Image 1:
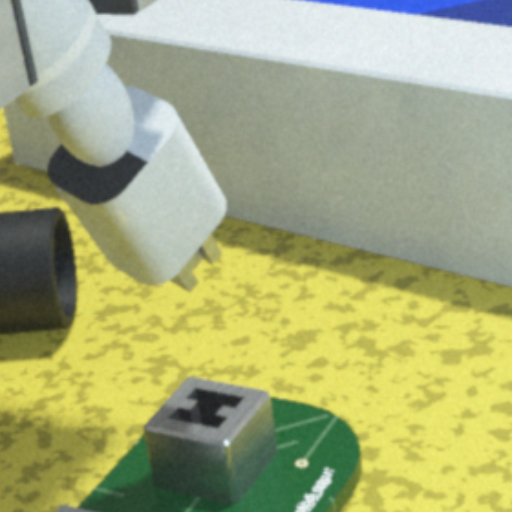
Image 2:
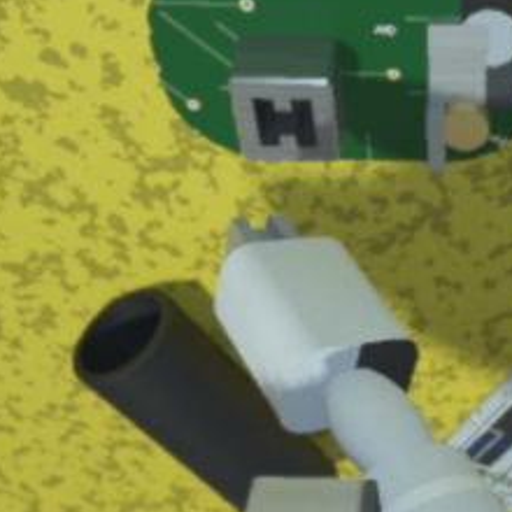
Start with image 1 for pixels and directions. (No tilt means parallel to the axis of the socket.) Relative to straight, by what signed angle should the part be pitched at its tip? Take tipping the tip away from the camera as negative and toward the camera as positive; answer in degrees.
+27°

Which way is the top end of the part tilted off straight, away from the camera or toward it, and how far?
Toward the camera, 27 degrees

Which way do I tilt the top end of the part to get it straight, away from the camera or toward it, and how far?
Away from the camera, 27 degrees

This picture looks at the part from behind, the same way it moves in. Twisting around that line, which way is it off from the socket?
Clockwise.

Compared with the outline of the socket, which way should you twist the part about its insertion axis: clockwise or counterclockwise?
Twist it counterclockwise.

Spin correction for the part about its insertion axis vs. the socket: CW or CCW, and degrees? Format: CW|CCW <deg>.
CCW 19

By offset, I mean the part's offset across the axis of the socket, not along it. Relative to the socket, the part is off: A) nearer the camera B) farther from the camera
B

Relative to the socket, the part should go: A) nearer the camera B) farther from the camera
A

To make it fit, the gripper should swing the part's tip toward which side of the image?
Left

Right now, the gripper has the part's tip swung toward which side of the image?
Right
